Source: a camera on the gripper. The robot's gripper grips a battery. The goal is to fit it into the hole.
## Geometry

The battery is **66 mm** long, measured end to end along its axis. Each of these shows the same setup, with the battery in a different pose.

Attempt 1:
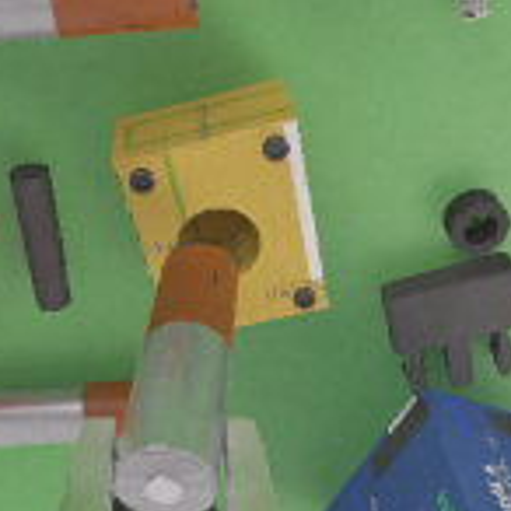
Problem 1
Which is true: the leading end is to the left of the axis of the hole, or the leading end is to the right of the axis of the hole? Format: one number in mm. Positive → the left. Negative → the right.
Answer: 5.0
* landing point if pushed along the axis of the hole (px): (198, 247)
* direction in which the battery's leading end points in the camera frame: [0.11, -0.62, 0.77]
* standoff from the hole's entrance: 11.9 mm

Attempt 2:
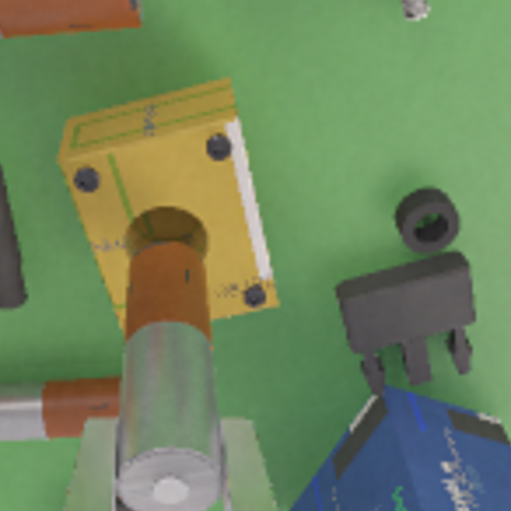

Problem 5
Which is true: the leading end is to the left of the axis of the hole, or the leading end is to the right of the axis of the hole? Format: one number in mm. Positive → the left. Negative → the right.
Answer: 0.0
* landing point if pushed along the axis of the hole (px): (166, 243)
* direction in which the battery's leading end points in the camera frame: [-0.03, -0.63, 0.78]
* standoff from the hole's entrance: 13.4 mm

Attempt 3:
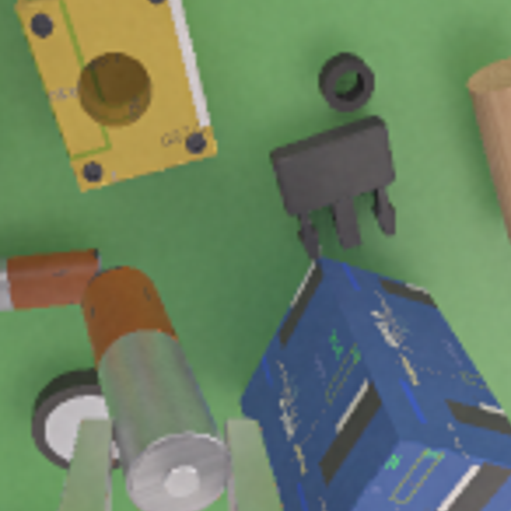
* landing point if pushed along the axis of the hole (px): (115, 190)
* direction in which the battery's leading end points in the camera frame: [-0.23, -0.51, 0.83]

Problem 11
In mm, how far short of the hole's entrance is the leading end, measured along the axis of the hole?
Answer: Can't tell exactly at this size: roughly 58 to 82 mm. A closer look would settle it.

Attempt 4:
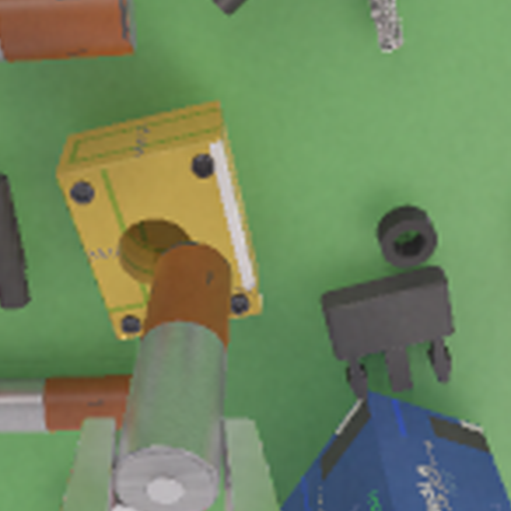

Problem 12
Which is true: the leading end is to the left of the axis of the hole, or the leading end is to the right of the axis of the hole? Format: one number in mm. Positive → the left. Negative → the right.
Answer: -9.5
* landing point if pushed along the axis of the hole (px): (194, 222)
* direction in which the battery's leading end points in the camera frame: [0.08, -0.62, 0.78]
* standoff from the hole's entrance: 24.6 mm

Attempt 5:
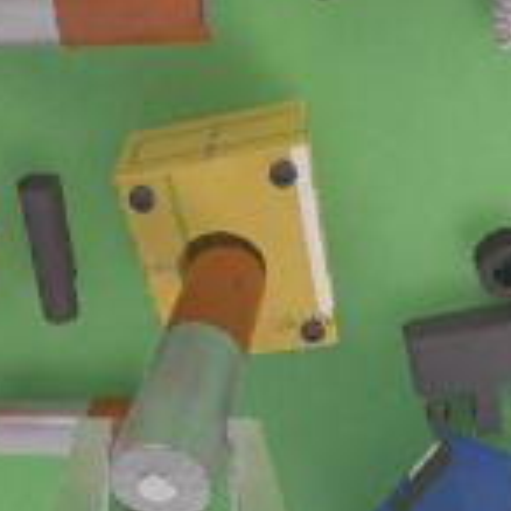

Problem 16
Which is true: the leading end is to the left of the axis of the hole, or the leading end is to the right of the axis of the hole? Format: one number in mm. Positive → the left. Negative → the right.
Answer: -1.6
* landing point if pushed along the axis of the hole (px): (228, 274)
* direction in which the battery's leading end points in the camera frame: [0.22, -0.61, 0.76]
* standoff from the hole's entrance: 1.8 mm

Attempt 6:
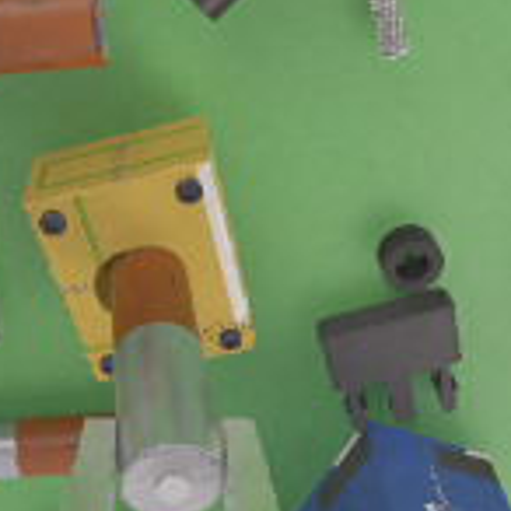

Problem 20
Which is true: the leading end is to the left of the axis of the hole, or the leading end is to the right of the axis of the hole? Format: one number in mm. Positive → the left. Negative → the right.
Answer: -2.7
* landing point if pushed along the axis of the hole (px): (149, 276)
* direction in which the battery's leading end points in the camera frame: [-0.10, -0.61, 0.79]
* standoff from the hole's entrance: 1.3 mm

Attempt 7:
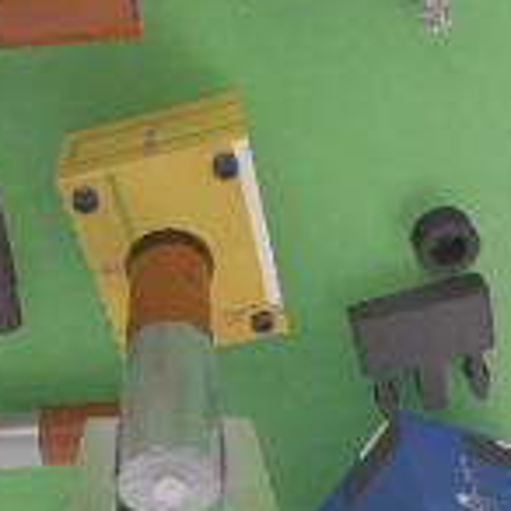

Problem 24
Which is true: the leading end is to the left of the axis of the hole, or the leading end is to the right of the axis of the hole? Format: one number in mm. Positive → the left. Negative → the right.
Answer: 0.1
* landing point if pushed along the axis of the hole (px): (169, 274)
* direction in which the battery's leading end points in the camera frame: [-0.02, -0.62, 0.78]
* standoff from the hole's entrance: 0.2 mm

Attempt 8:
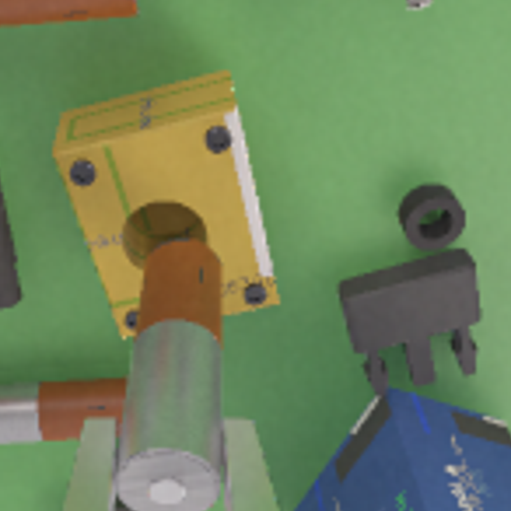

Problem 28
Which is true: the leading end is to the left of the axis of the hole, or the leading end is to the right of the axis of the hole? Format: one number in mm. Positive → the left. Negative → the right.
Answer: -4.2
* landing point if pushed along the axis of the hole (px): (182, 249)
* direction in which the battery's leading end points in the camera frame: [0.04, -0.64, 0.77]
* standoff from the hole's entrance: 9.8 mm
